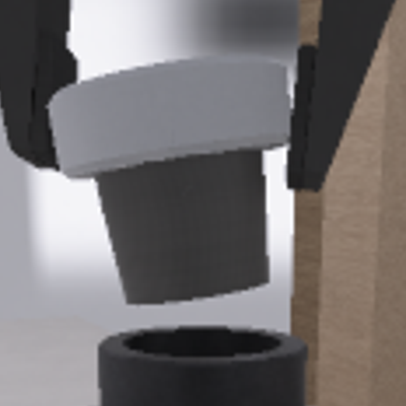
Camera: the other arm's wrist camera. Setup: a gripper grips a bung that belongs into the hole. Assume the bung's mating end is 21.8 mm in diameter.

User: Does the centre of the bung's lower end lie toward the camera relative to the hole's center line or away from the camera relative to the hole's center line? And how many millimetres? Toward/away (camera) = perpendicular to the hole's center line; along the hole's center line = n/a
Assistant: Can't tell exactly from this view: probably between 11.0 mm toward and 1.0 mm away. A closer look or another angle would help.
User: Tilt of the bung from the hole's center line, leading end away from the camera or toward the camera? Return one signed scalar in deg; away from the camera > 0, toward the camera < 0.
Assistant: -1
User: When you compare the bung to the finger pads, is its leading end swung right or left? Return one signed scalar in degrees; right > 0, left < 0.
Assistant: 13
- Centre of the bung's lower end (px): (197, 291)
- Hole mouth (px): (202, 341)
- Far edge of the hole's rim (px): (202, 328)
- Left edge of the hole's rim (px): (122, 341)
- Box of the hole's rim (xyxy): [122, 329, 282, 357]
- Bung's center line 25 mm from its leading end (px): (168, 96)
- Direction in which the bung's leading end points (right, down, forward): [0.15, 0.96, 0.24]
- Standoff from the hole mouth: 7.1 mm
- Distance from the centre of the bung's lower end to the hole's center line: 1.5 mm
